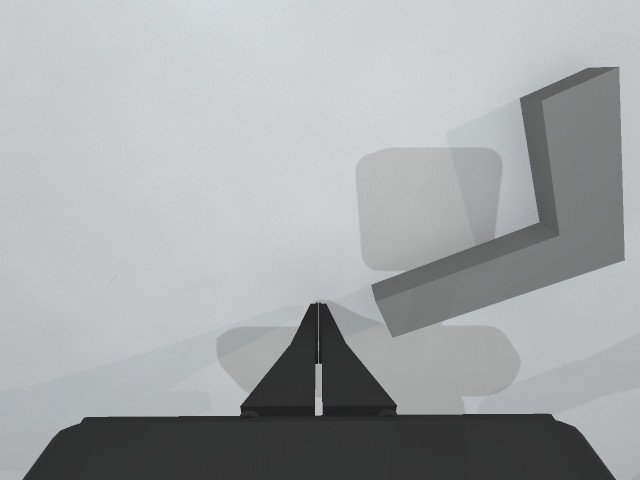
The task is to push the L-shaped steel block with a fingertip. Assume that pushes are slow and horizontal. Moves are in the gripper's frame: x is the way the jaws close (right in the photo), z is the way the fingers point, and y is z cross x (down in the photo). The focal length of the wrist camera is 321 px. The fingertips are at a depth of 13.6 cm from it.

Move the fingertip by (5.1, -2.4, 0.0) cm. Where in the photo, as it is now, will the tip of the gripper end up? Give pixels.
(449, 258)

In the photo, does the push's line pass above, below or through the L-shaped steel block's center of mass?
Through it

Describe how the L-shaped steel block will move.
It slides along with almost no turn.
